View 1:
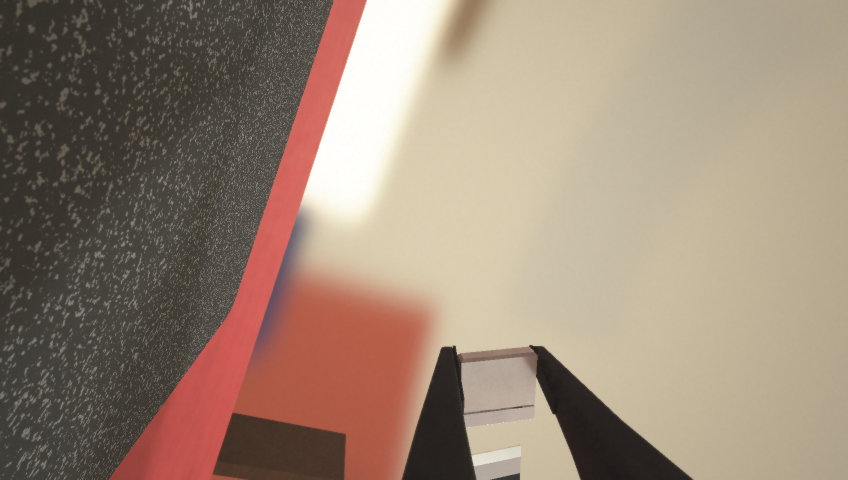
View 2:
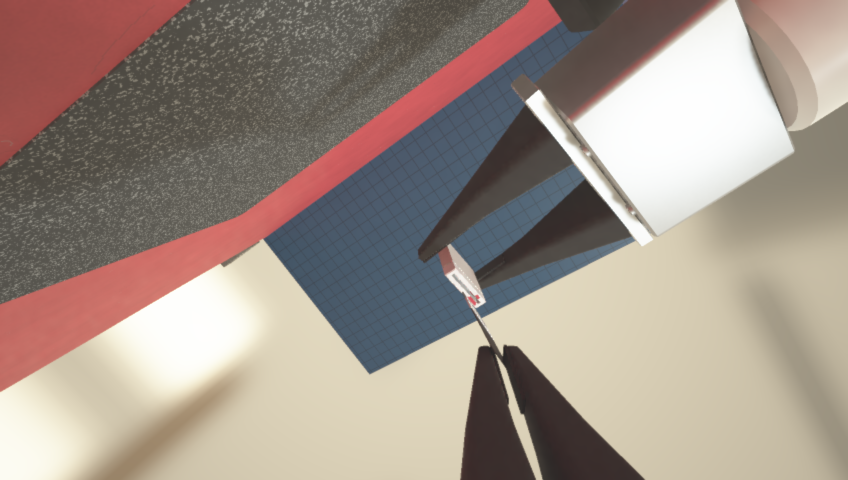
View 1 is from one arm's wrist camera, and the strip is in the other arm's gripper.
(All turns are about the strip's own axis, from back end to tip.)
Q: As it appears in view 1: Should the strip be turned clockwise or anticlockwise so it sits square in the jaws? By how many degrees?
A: Anticlockwise, 30°
